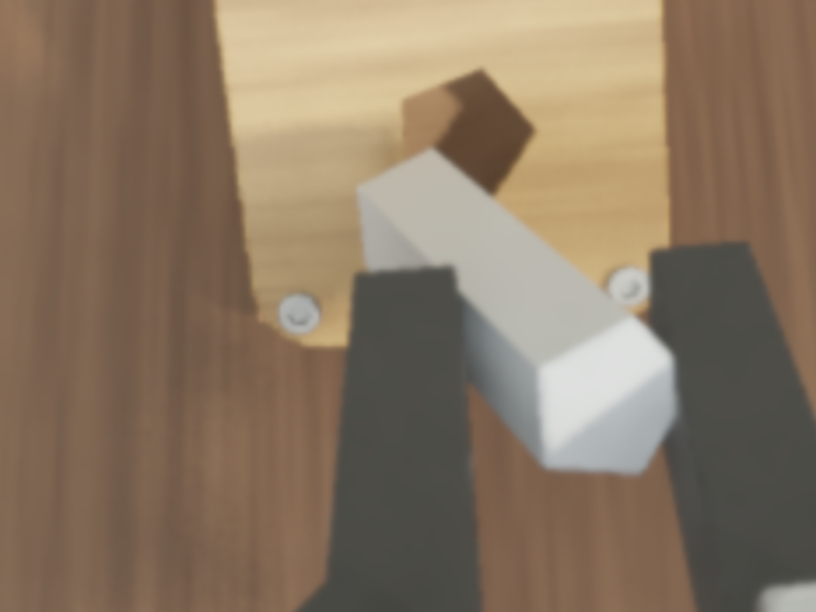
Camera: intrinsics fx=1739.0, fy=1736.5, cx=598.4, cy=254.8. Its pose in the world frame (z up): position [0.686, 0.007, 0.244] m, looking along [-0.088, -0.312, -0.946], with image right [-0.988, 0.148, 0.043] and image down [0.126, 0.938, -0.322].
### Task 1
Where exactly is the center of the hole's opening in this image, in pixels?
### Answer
(464, 137)
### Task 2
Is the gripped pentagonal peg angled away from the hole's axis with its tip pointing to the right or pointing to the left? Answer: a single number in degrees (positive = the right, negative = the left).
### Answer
-18
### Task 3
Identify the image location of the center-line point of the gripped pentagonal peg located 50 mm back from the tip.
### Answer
(586, 378)
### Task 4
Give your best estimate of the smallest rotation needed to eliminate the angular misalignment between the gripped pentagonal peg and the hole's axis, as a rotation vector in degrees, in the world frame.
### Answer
[-1, 14, -12]
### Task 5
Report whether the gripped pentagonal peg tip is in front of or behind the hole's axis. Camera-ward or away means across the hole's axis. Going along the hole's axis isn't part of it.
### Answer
behind
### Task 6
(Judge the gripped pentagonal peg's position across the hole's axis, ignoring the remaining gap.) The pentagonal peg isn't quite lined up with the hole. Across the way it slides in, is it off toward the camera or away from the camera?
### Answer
away
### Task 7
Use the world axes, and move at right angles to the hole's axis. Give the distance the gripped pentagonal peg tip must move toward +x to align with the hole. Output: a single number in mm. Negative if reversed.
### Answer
-7
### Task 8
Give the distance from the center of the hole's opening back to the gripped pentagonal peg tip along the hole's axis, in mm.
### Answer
13 mm
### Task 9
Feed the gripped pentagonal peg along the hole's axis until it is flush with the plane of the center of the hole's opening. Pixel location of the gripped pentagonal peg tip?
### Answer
(415, 175)
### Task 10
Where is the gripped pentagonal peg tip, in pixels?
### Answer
(415, 214)
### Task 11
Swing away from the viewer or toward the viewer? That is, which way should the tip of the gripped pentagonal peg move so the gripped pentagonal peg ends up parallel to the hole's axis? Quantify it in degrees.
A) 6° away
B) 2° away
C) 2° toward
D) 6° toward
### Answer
C
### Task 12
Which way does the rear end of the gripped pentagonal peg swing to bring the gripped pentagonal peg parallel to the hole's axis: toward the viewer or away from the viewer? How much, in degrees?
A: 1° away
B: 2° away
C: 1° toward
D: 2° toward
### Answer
B
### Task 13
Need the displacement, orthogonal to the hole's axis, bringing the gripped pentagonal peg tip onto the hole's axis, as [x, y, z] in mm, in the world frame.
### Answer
[-6.5, -3.1, 2.9]
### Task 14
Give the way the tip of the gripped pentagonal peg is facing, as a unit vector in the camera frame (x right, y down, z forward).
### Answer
[-0.40, -0.32, 0.86]
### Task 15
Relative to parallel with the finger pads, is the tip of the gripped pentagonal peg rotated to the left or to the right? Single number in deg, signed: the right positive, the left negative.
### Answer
-18
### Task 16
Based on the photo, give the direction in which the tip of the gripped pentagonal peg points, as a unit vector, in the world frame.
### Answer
[0.28, -0.62, -0.73]
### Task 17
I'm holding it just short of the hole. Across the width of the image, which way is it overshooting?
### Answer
To the left.
